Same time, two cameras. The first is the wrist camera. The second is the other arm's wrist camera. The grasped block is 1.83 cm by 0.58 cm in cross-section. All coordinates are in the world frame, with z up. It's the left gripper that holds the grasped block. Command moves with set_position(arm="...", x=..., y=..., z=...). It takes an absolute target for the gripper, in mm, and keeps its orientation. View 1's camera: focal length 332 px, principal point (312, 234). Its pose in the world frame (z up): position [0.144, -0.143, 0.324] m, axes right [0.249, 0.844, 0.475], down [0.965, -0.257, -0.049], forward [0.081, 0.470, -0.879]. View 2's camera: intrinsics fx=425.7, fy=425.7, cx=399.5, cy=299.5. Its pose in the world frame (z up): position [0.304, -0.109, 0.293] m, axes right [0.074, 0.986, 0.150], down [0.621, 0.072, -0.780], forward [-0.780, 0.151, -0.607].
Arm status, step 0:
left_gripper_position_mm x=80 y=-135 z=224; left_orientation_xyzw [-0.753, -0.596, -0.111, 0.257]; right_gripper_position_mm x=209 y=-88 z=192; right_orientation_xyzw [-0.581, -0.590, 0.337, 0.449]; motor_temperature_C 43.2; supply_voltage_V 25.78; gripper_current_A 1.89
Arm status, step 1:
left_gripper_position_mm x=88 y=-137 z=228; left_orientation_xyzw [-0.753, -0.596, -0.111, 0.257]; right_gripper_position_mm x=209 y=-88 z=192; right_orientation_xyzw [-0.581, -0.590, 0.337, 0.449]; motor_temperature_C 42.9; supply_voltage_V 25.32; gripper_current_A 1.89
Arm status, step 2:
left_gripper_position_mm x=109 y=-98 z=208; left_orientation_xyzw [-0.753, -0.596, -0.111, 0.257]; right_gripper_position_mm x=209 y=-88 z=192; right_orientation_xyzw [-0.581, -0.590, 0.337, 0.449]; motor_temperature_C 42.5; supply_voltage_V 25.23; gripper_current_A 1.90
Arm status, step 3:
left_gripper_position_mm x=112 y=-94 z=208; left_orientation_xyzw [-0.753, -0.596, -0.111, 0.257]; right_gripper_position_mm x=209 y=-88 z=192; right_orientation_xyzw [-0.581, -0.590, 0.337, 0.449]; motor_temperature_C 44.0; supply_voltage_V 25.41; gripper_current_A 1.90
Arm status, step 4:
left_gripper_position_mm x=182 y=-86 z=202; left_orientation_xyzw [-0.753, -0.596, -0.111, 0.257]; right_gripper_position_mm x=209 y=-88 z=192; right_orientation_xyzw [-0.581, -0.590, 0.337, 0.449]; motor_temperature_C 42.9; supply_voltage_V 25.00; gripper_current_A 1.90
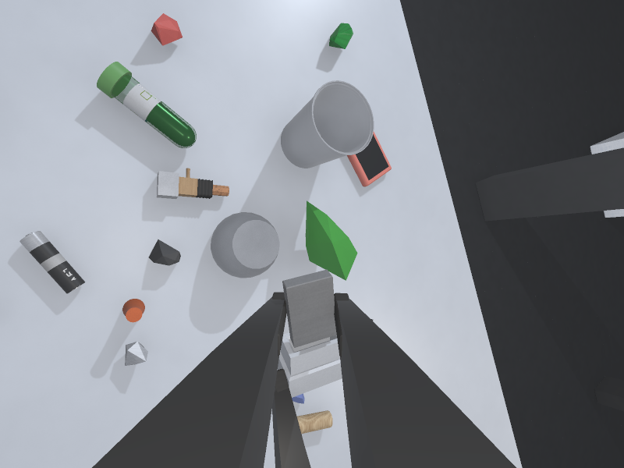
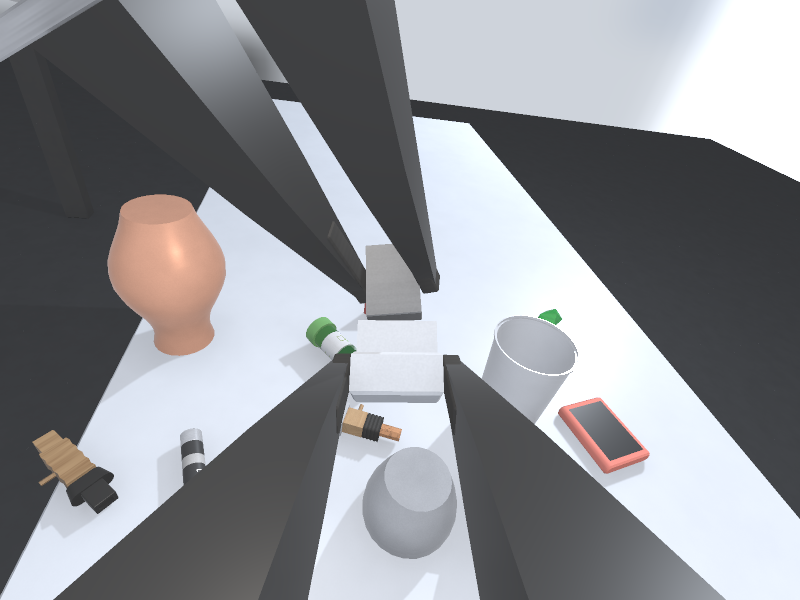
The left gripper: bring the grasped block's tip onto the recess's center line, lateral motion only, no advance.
set_position(arm="left", x=181, y=-85, z=200)
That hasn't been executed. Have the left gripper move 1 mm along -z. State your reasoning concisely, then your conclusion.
Now at x=182 y=-86 z=202
Move by x=0 y=0 z=-1
x: 182 + 0 = 182
y: -86 + 0 = -86
z: 202 - 1 = 201
Answer: set_position(arm="left", x=182, y=-86, z=201)
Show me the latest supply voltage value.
25.00 V
